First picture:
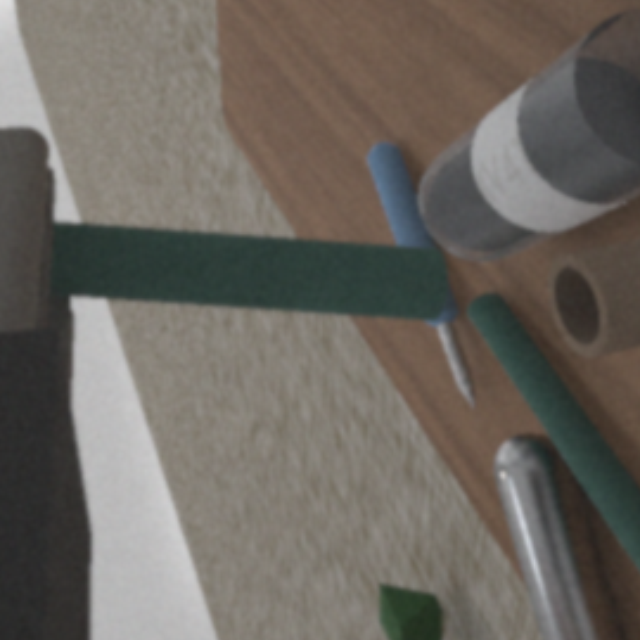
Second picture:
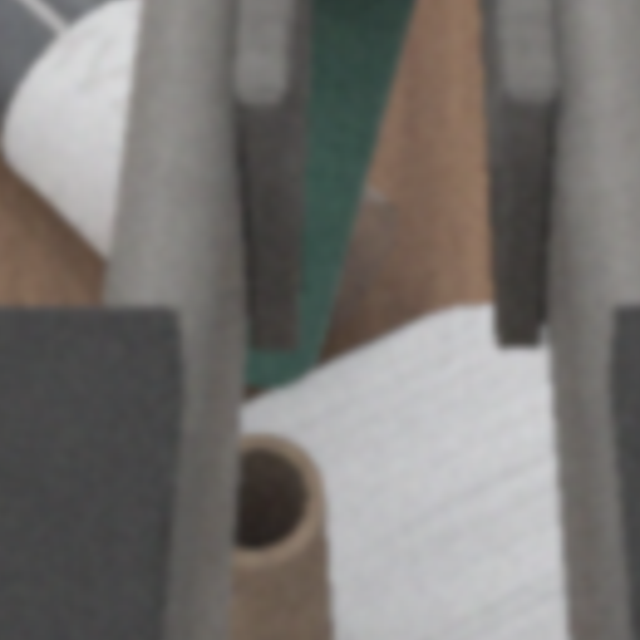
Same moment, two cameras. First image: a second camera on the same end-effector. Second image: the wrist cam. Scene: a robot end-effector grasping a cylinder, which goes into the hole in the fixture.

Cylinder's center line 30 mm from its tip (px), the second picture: (344, 44)
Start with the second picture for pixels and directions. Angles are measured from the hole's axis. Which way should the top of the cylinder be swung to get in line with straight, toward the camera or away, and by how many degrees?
Toward the camera, 9°
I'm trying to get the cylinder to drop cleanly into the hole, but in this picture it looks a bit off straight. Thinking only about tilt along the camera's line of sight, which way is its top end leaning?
Away from the camera
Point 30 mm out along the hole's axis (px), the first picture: (277, 369)
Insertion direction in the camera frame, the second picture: [0.00, 0.66, 0.75]
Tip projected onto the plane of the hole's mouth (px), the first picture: (544, 261)
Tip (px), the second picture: (268, 345)
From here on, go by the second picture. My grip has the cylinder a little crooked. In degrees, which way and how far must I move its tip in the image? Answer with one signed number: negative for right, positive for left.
-12°
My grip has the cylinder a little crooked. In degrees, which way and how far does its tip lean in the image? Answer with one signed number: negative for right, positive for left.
12°
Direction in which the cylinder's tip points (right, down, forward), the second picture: [-0.19, 0.77, 0.61]
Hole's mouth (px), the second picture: (255, 498)
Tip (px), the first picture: (434, 284)
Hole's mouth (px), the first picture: (576, 305)
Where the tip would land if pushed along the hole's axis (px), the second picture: (275, 419)
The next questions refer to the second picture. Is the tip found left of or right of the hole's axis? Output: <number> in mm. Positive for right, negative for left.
+2.0
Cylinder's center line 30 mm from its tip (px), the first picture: (132, 263)
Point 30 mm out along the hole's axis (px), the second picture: (232, 296)
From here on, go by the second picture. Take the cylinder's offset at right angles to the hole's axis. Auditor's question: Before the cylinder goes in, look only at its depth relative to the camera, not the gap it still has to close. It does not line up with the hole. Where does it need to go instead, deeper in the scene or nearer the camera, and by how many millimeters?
Nearer the camera, 5.8 mm
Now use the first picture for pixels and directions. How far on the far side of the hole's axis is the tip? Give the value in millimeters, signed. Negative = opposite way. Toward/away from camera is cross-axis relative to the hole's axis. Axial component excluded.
+3.8
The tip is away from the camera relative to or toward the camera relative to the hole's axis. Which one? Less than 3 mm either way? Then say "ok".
Away
